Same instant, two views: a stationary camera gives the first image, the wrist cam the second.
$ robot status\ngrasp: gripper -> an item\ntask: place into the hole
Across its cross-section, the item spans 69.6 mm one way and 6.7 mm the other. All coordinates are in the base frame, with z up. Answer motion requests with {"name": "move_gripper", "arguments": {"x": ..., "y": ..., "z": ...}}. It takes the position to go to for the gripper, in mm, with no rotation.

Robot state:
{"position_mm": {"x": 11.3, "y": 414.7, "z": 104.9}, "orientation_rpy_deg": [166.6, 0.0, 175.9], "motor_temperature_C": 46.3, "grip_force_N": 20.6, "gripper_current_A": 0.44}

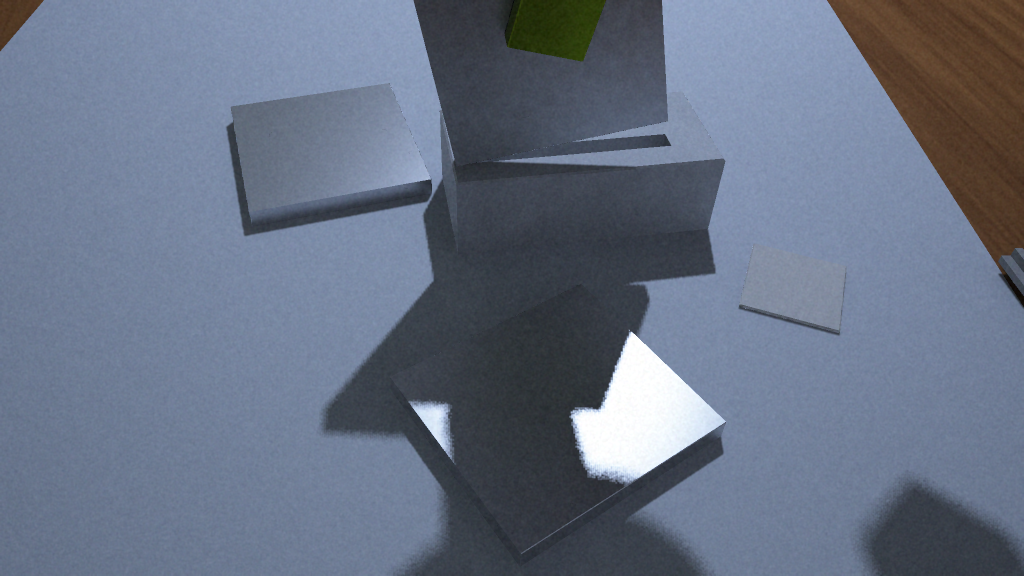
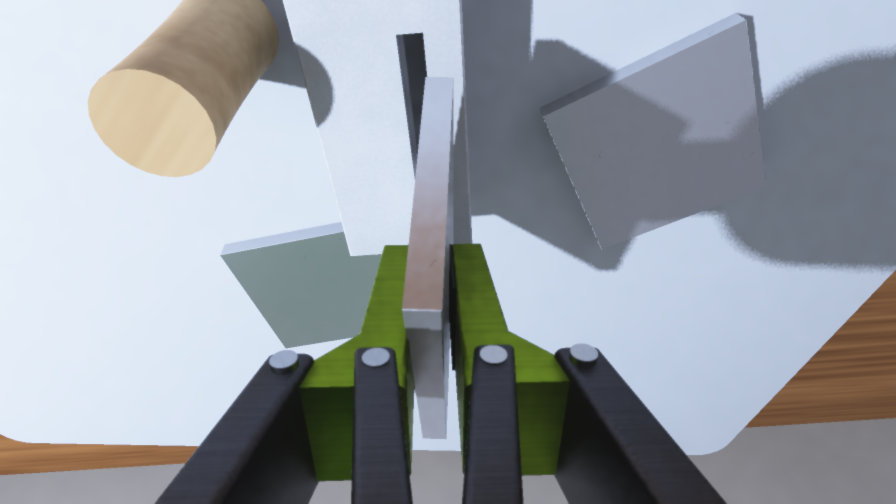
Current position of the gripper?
{"x": 11.3, "y": 414.7, "z": 104.9}
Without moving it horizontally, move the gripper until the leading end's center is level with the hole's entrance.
{"name": "move_gripper", "arguments": {"x": 11.3, "y": 414.7, "z": 97.1}}
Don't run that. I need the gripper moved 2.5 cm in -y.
{"name": "move_gripper", "arguments": {"x": 11.3, "y": 389.7, "z": 104.9}}
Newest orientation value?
[166.6, 0.0, 175.9]
